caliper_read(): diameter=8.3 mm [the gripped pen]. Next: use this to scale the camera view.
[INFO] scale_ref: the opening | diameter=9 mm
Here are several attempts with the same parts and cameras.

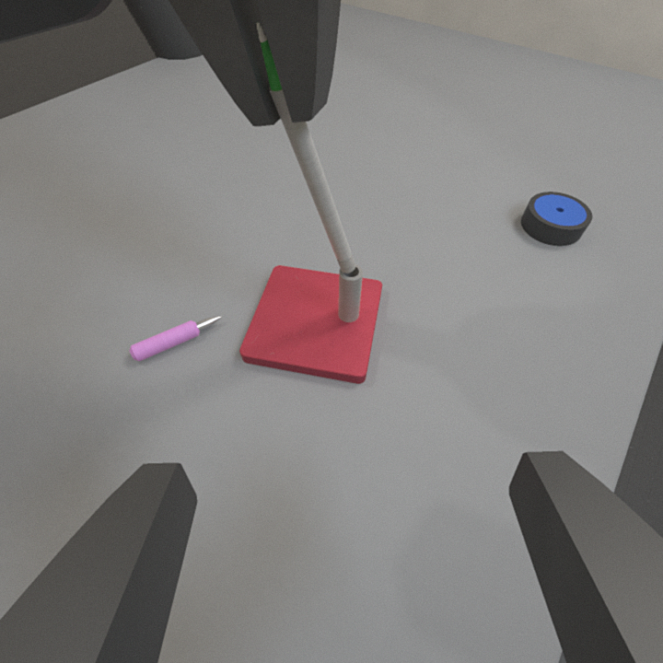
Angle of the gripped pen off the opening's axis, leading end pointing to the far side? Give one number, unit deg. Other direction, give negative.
+6
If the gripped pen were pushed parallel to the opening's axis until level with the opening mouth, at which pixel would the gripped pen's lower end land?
(348, 271)

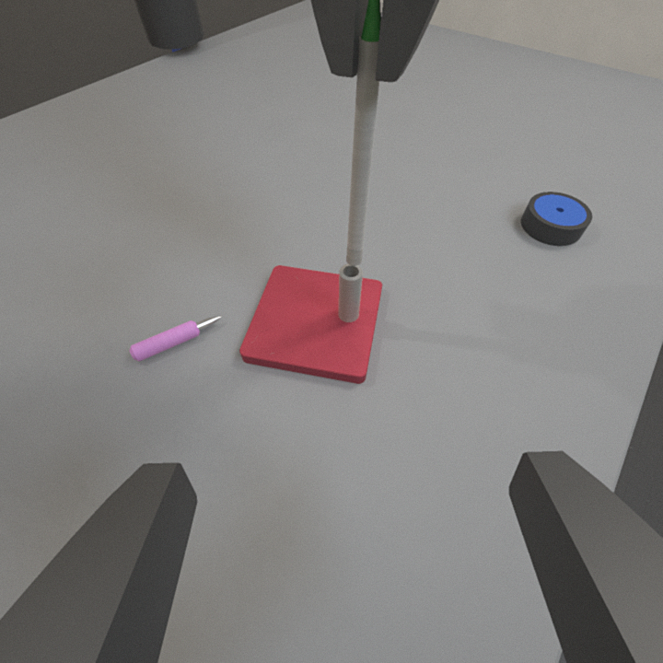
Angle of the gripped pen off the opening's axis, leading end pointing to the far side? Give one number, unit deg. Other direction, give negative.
-2
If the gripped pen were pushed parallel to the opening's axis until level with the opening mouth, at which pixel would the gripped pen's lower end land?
(353, 272)

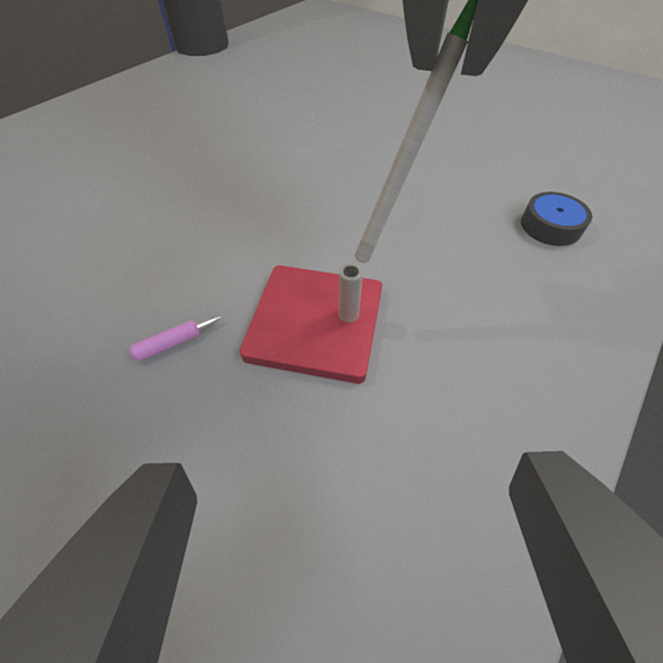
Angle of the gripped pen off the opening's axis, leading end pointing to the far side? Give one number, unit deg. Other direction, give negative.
-13
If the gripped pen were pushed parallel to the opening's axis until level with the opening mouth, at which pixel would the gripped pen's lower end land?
(360, 273)

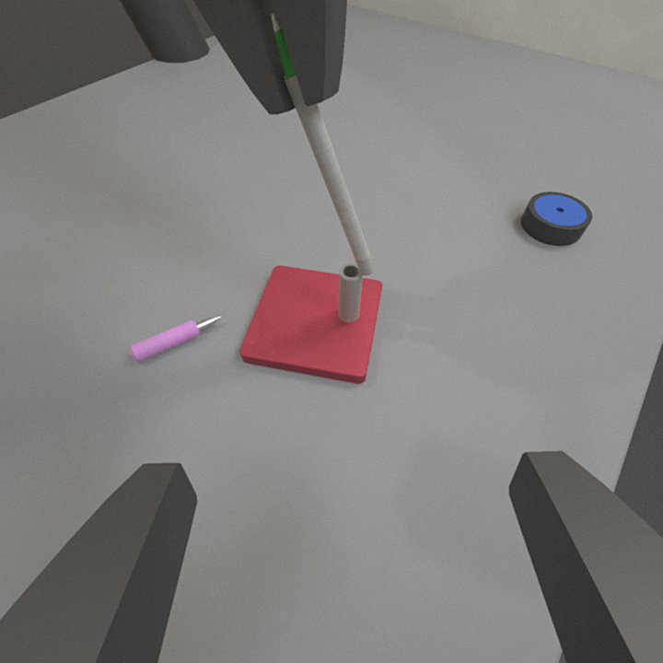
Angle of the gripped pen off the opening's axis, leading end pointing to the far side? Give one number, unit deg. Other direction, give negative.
-3
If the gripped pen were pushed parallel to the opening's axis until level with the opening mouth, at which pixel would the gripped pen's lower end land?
(367, 274)

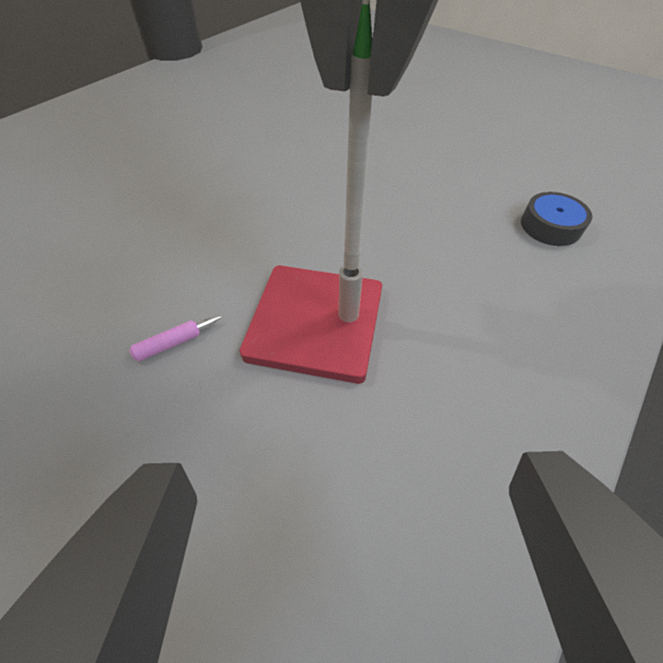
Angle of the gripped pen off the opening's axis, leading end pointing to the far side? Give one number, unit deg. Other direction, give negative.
0
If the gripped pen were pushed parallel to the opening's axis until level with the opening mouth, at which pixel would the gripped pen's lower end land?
(351, 271)

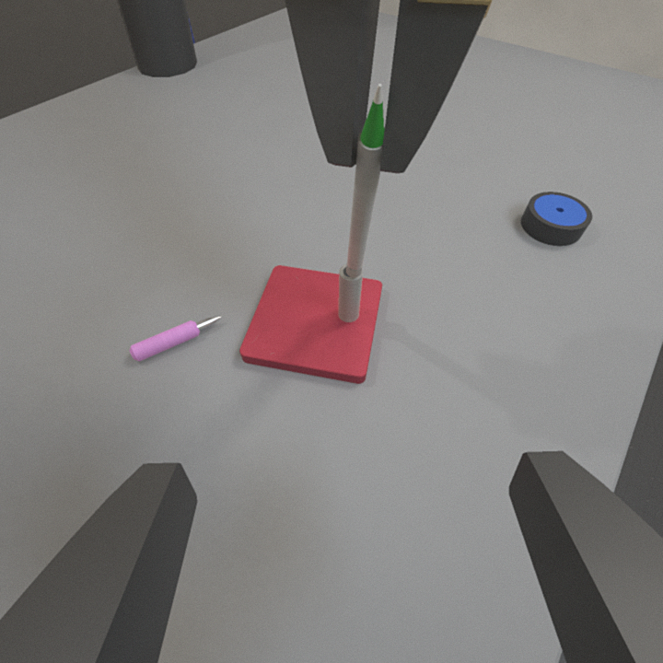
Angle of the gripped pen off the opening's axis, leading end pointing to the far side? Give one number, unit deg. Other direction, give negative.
+22
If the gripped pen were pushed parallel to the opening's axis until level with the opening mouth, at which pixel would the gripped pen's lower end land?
(353, 276)
